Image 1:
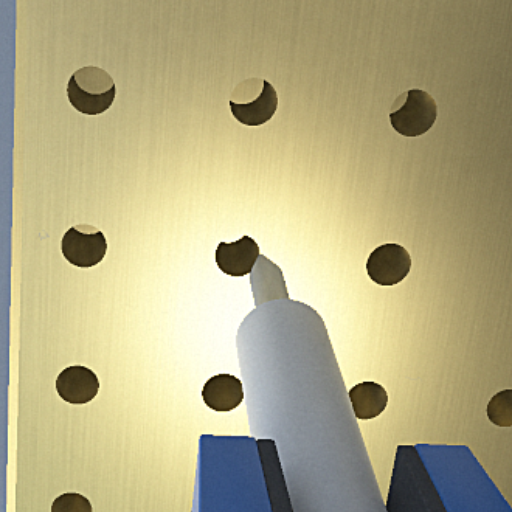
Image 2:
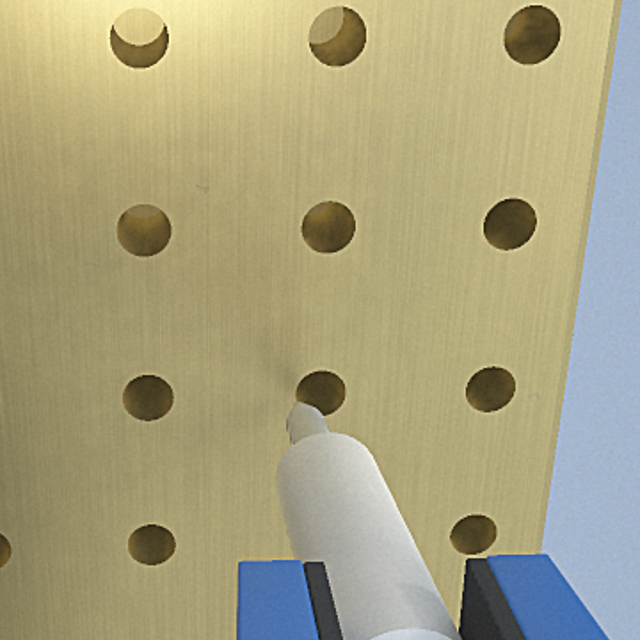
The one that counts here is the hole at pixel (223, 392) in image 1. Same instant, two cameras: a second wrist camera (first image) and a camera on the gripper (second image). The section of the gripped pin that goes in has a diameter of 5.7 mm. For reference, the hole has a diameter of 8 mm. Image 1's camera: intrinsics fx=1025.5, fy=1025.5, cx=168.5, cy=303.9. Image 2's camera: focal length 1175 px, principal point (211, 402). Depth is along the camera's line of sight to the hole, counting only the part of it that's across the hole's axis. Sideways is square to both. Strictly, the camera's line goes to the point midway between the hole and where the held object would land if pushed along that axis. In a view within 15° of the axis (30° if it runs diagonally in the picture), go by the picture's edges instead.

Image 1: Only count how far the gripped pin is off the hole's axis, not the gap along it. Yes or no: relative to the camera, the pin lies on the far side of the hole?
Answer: No
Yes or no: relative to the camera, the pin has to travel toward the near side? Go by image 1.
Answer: No
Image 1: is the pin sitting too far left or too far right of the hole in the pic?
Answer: too far right
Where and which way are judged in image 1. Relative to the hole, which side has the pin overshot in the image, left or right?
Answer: Right
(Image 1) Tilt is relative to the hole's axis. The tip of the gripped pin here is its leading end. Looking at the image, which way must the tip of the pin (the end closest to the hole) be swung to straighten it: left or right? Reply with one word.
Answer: left
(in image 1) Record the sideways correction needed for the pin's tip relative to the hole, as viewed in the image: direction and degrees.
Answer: Left, 2°
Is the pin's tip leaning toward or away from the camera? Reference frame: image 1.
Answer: It's leaning toward the camera.
